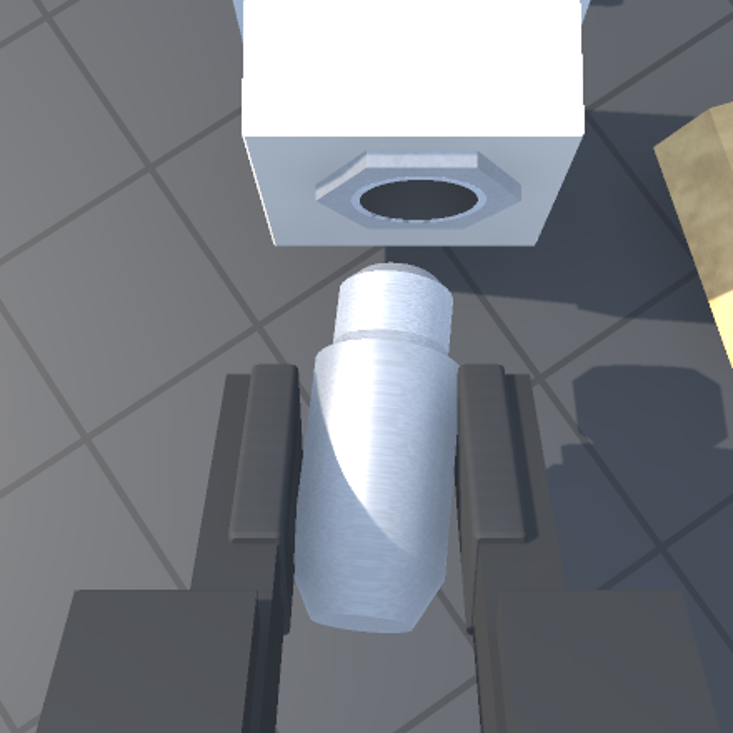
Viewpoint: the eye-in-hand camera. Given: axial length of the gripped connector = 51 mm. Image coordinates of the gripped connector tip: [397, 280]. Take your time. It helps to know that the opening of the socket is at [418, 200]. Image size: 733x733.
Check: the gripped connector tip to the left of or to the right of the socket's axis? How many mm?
3.1 mm left
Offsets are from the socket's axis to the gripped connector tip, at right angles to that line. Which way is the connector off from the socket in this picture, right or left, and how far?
Left, 3.1 mm
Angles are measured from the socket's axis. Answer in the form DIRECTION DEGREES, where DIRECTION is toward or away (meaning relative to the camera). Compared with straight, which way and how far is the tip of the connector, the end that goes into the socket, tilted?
away 10
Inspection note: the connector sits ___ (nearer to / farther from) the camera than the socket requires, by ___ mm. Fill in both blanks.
Farther from, 6.9 mm
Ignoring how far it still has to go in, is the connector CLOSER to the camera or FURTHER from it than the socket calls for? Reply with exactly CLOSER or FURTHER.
FURTHER
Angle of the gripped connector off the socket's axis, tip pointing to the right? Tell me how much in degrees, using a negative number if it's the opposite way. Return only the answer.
+6
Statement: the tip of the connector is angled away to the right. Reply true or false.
true
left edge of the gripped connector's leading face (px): [358, 277]
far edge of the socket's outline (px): [418, 220]
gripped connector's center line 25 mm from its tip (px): [380, 440]
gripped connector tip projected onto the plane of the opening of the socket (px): [397, 216]
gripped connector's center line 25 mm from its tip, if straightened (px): [398, 447]
